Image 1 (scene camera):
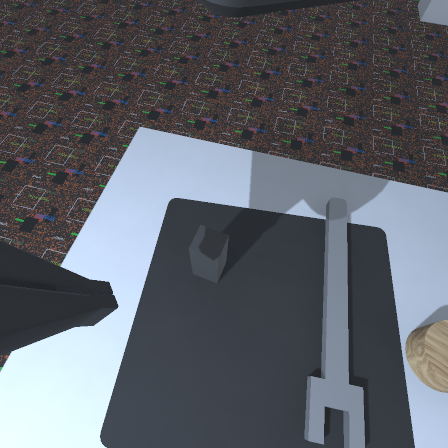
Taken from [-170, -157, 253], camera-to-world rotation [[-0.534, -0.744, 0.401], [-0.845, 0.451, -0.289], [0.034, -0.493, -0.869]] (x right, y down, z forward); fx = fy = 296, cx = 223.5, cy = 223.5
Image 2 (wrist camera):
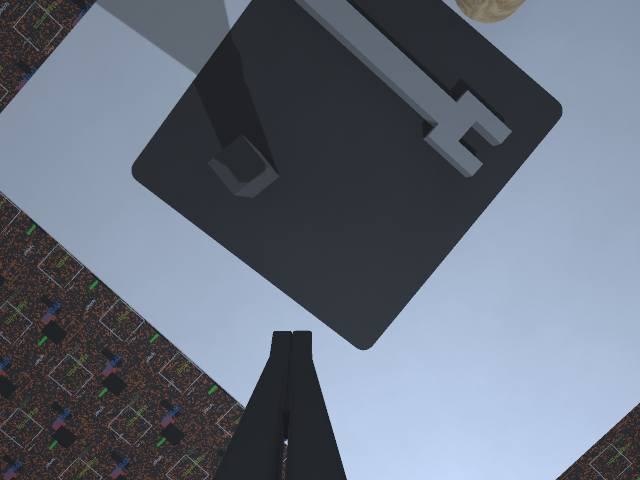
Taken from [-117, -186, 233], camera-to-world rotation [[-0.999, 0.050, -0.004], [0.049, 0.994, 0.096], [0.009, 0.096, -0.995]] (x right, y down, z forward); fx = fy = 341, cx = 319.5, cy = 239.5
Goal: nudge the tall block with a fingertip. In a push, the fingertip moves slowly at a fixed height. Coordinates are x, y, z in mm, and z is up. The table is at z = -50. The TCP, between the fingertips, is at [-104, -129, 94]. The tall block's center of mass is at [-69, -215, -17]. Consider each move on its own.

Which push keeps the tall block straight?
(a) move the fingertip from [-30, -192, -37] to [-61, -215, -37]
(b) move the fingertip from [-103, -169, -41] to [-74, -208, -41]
(b)
